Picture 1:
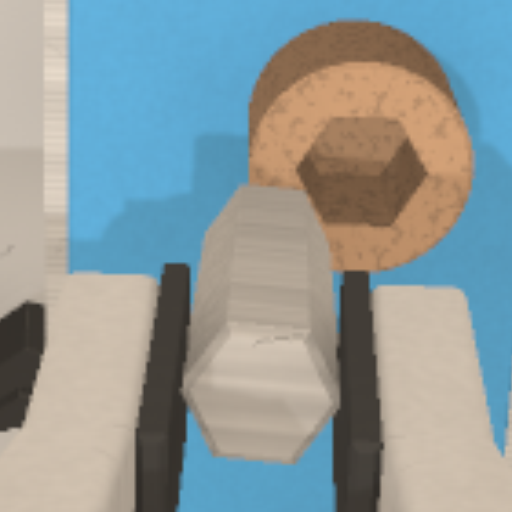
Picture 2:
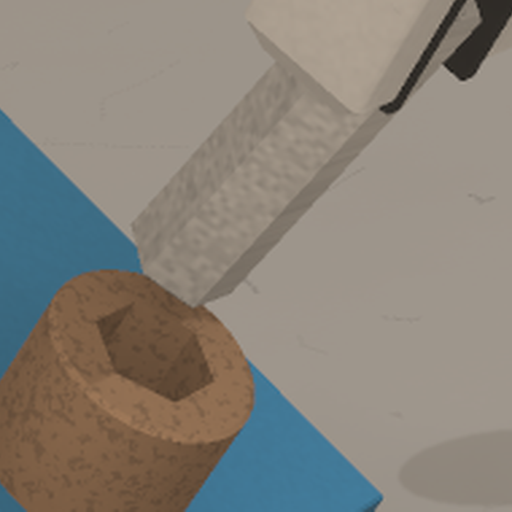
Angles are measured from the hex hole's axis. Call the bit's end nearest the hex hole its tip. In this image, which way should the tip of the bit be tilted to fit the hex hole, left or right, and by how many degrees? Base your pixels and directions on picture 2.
Right, 7 degrees
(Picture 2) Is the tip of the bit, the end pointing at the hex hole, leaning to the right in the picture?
No
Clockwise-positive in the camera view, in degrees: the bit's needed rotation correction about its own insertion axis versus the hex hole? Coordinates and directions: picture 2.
-4°
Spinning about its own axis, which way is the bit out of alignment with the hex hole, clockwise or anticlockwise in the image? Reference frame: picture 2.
It's out clockwise.
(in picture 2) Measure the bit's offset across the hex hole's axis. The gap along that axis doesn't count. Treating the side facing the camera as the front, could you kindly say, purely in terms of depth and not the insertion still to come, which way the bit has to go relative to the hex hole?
Toward the front
